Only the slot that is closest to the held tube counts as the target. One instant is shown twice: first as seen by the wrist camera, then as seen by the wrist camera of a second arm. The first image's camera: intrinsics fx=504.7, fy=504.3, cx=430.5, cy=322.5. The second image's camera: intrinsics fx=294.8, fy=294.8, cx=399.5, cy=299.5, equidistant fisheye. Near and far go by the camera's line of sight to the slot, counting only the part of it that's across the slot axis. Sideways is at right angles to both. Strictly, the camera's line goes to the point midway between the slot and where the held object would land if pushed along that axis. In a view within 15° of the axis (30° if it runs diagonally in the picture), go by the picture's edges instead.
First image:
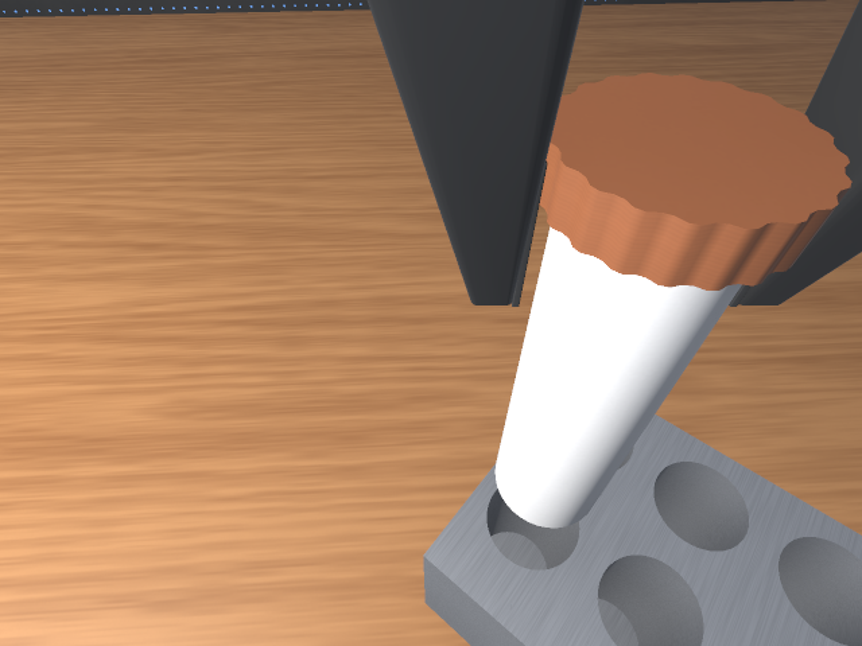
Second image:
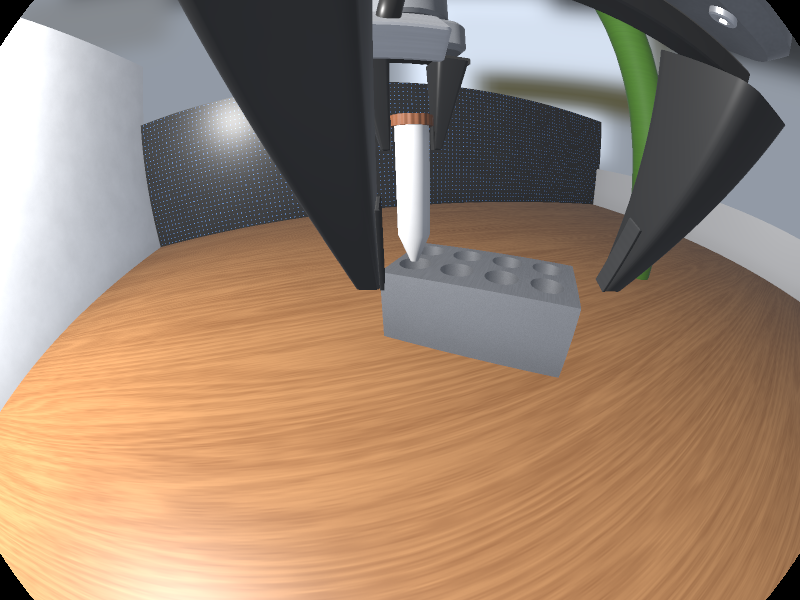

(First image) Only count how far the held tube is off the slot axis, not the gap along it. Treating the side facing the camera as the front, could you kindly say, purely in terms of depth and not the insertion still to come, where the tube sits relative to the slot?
Behind it
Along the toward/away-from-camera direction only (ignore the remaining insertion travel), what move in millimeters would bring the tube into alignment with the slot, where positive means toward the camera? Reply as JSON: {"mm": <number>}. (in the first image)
{"mm": 2.4}
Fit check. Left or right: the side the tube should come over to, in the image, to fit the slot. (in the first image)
Right
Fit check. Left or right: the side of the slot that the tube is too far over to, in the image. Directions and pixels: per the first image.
Left
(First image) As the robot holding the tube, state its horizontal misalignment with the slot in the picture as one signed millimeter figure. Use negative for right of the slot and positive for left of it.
+1.6 mm
